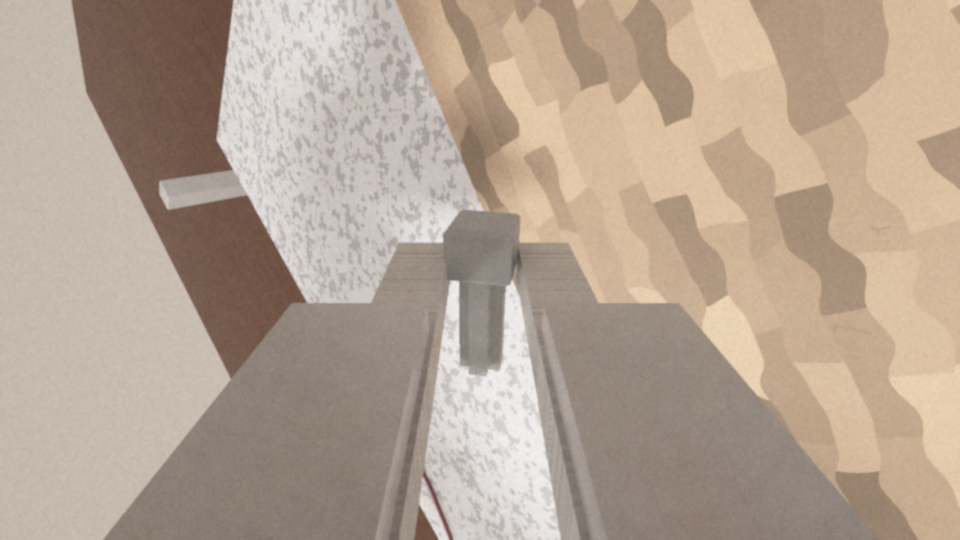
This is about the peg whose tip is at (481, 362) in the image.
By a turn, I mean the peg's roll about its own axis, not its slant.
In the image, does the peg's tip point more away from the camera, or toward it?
away
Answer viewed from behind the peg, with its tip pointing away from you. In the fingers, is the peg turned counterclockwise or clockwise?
clockwise
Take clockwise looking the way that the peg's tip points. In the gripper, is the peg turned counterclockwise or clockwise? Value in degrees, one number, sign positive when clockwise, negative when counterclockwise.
11
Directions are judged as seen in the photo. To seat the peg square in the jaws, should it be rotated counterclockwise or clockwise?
counterclockwise
